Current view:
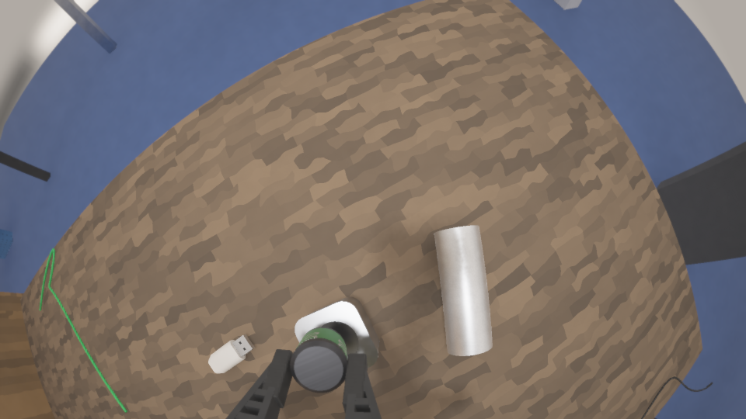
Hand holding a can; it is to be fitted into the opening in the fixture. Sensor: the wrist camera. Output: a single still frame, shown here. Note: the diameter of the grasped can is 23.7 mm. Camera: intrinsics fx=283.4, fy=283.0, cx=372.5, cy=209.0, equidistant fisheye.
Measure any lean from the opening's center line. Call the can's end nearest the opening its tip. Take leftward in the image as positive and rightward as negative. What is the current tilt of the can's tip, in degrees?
9°

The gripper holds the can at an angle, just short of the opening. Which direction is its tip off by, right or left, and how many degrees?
Left, 9 degrees

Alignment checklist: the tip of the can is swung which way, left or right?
left

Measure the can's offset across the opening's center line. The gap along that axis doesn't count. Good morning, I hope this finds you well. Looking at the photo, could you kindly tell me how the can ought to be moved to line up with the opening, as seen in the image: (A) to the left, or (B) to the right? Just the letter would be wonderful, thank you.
B
